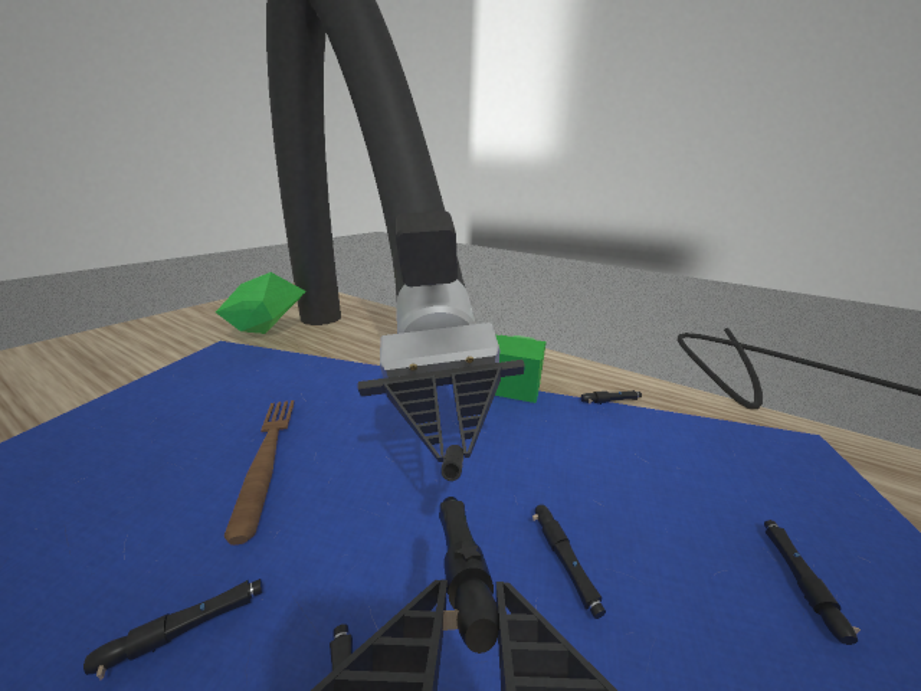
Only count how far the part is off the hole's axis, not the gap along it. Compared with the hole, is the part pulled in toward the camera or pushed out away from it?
Pushed out

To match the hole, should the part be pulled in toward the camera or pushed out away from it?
Pulled in

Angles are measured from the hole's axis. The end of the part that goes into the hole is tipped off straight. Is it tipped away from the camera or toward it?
away

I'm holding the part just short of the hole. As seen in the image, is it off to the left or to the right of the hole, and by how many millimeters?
To the right, 2.1 mm

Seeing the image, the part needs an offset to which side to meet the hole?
The left

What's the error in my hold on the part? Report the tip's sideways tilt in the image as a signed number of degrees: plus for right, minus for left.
-10.0°

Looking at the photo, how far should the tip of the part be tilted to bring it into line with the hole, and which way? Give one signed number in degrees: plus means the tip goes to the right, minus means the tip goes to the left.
10.0°
